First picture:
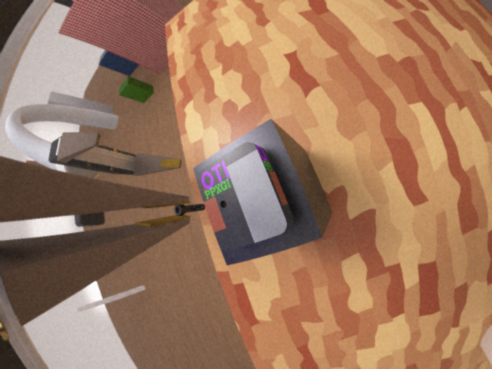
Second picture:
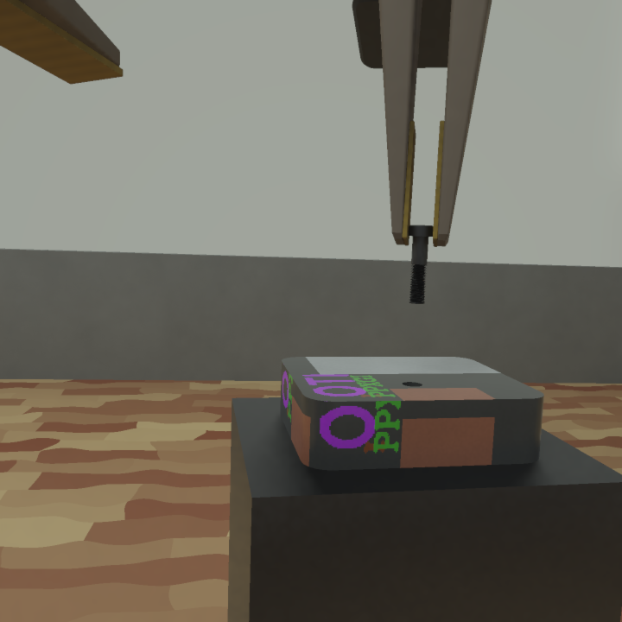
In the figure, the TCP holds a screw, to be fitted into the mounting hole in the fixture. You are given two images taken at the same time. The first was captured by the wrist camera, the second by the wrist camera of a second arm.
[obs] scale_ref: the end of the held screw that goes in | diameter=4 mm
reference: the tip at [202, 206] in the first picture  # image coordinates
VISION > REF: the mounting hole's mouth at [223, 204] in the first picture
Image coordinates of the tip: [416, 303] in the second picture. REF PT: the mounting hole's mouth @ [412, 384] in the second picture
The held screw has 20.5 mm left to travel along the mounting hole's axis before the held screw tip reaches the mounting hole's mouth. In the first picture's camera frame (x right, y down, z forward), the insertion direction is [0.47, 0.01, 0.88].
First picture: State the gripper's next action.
It's lined up and straight, so slide it straight in.
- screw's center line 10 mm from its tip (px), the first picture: [190, 208]
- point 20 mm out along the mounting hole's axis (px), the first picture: [203, 206]
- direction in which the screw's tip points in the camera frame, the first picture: [0.48, 0.01, 0.88]
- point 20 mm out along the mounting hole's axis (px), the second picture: [416, 305]
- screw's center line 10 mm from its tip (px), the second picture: [419, 262]
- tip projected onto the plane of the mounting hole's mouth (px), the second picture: [412, 384]
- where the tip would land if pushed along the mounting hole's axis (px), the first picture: [223, 204]
